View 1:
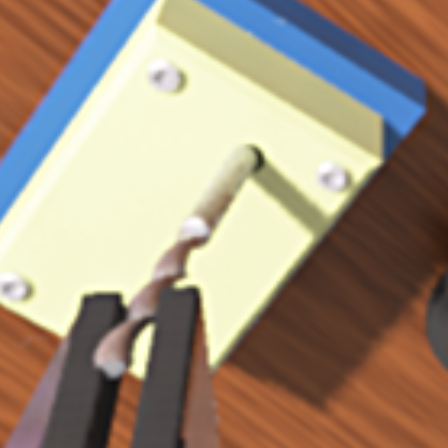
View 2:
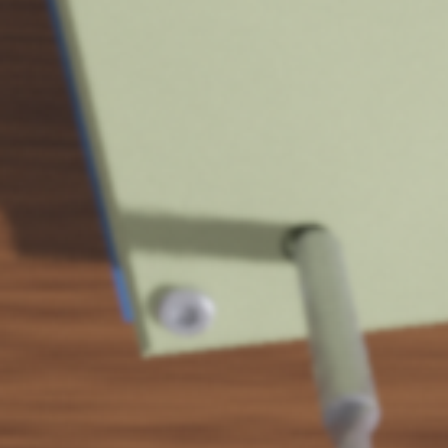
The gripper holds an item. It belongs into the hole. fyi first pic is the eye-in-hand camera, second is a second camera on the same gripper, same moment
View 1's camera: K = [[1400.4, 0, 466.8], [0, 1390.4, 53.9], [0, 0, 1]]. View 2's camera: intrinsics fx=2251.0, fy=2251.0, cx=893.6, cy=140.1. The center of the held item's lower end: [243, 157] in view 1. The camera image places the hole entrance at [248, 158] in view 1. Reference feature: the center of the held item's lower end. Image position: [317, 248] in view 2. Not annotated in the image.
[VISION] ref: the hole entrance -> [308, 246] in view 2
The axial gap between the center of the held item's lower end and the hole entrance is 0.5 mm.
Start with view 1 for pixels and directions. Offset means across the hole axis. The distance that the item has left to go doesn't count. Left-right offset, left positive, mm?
0.7 mm
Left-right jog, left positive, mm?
-0.7 mm
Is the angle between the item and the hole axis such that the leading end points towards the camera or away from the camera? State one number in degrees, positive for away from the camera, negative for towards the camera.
6
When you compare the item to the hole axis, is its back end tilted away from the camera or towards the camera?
towards
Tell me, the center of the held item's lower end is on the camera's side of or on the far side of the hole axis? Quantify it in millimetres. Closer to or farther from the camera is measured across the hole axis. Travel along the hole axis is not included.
0.4 mm to the camera's side
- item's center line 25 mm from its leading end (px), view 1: [201, 222]
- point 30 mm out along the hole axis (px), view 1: [227, 265]
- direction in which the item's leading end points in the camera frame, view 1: [0.08, -0.29, 0.95]
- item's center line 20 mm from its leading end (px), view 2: [339, 361]
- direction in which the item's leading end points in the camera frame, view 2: [-0.31, -0.44, 0.84]
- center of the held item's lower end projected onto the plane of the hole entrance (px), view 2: [317, 246]
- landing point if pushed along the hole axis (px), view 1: [244, 155]
